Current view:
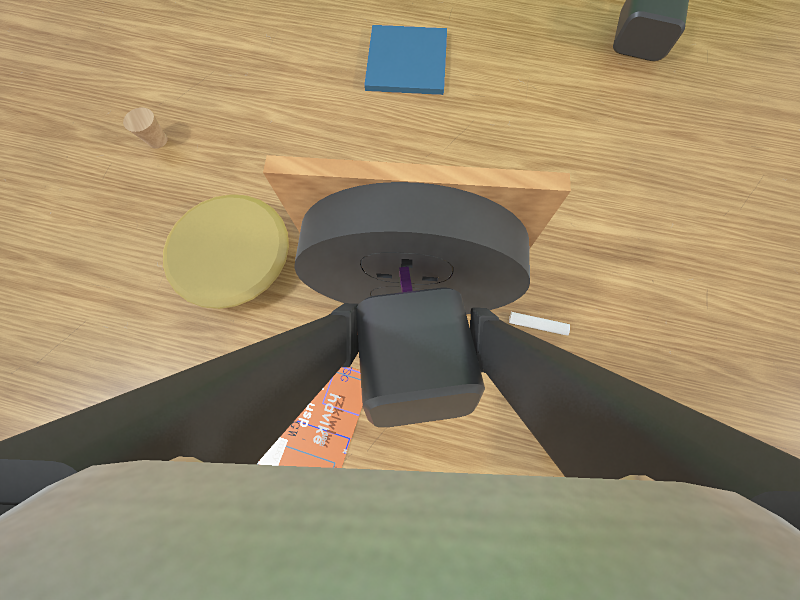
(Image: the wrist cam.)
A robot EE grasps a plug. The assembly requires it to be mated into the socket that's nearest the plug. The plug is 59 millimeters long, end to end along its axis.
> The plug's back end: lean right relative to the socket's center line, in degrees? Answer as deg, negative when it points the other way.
11
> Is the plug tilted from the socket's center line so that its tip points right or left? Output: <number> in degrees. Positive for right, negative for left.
-11
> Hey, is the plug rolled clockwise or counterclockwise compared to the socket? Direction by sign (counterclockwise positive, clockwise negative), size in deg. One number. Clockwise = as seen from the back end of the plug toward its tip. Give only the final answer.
0
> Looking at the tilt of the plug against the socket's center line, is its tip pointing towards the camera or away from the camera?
Away
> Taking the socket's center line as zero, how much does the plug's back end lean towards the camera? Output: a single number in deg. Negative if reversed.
16
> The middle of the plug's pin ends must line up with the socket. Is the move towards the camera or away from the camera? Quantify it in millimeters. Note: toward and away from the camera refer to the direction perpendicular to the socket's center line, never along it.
0.9 mm towards
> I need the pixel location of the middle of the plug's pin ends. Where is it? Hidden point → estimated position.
x=404, y=282
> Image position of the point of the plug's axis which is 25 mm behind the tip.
x=412, y=330
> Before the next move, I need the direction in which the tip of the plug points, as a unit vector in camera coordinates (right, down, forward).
[-0.13, -0.83, 0.54]
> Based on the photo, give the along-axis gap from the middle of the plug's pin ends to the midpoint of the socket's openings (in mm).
5.6
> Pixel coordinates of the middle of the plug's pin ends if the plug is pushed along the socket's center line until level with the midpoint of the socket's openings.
x=405, y=270
